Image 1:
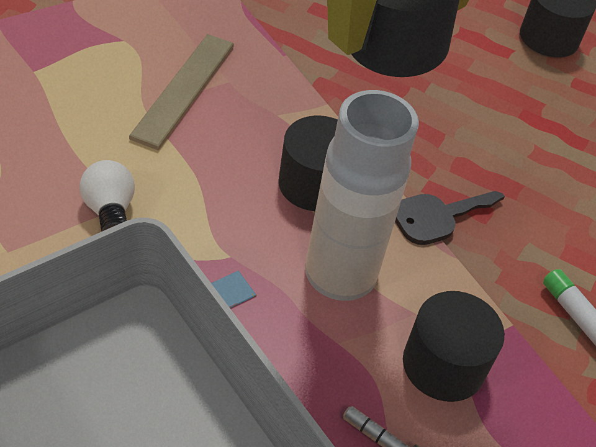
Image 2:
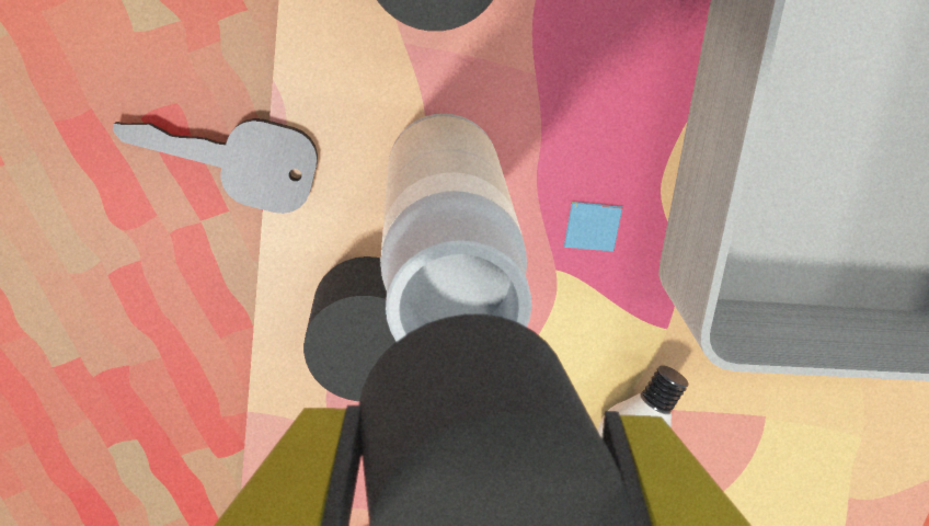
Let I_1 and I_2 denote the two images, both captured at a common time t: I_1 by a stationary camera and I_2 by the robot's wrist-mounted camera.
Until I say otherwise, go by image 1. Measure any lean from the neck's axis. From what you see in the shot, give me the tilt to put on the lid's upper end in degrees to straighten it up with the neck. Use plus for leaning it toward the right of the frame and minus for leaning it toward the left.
4°

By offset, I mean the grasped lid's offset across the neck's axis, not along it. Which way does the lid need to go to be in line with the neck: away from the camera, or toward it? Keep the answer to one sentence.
It needs to go toward the camera.

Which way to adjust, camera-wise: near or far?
Near.

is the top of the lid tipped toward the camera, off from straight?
yes

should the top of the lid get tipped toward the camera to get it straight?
no
